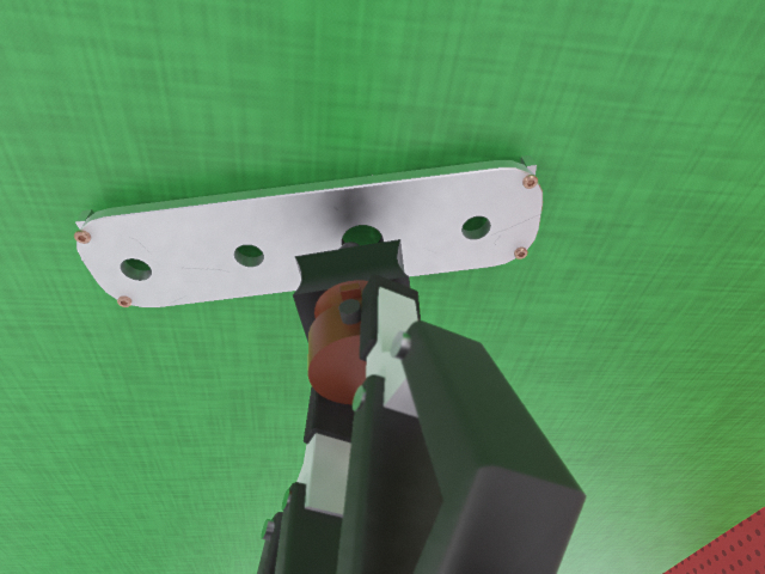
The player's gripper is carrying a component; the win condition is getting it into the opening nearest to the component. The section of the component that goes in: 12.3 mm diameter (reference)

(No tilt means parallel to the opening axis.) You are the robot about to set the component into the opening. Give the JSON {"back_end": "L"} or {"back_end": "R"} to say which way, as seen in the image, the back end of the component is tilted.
{"back_end": "R"}
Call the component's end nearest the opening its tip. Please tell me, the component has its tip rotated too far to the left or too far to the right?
Too far to the left.
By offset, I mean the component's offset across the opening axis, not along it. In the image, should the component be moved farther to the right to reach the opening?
Yes
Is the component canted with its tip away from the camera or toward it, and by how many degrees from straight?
Tip away from the camera, 2.2°
